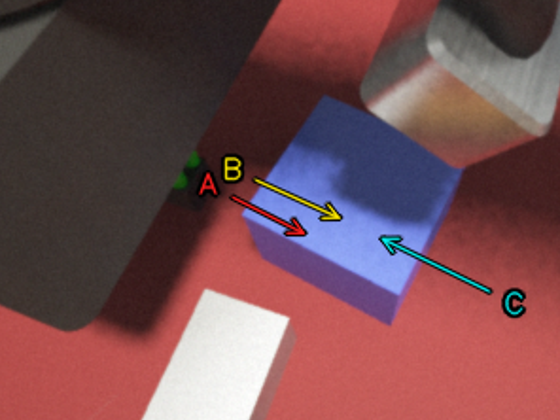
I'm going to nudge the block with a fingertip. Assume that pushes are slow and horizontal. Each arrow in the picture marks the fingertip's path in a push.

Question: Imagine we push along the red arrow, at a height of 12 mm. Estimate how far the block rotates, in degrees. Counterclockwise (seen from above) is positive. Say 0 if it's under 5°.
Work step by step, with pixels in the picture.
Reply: The push goes from (232, 197) to (303, 233).
In the picture, it goes mostly right.
The center of mass is at (357, 212). Projected to the push's height, it's at (357, 220).
The push's line passes below the center of mass.
Pushing right, below the center of mass, turns it counterclockwise.
Answer: 18
